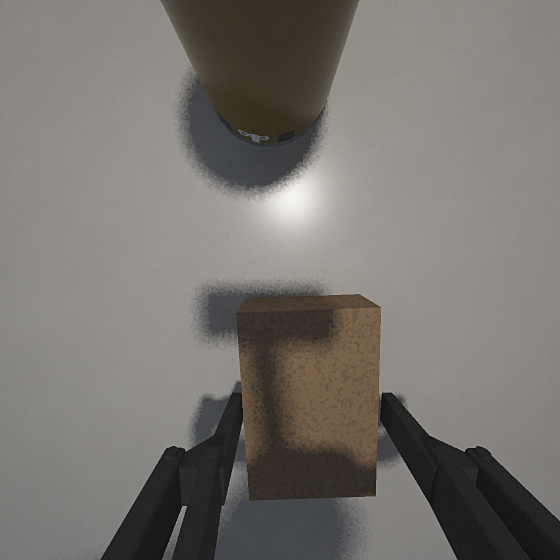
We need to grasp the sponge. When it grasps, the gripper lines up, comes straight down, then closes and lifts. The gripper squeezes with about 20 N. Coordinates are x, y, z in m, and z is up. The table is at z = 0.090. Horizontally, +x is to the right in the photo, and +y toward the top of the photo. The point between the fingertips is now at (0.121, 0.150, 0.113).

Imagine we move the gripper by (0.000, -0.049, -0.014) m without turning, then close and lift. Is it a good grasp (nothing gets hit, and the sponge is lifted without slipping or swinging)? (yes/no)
yes

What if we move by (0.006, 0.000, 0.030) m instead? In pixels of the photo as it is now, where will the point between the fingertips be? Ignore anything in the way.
(336, 457)

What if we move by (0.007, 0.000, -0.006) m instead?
(323, 399)

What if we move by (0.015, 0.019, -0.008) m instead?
(336, 365)
